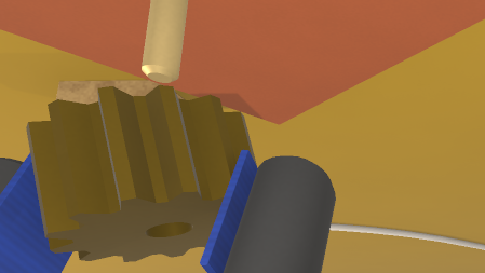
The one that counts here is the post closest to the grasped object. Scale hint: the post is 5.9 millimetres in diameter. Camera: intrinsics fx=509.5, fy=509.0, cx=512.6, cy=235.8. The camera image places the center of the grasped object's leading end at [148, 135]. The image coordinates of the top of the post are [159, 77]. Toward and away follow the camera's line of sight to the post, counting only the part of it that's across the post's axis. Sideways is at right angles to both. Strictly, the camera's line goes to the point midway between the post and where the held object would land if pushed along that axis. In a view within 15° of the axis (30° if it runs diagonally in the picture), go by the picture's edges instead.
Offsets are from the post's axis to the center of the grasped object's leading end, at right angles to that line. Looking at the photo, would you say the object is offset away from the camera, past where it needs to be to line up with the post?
Yes
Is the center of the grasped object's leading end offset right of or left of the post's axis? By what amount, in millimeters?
Left, 0.5 mm
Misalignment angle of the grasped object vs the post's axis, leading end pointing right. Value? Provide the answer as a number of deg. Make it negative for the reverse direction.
-15
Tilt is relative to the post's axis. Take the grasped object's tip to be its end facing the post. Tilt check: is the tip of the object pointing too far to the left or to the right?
left
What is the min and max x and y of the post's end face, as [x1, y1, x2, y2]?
[147, 72, 171, 83]
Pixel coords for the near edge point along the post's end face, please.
[160, 73]
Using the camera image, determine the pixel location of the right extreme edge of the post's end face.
[171, 80]
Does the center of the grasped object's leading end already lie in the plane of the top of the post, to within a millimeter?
No
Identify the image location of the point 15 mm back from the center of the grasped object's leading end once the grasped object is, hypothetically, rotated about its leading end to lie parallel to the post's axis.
[138, 210]
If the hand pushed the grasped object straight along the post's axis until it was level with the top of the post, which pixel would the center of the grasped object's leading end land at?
[155, 86]
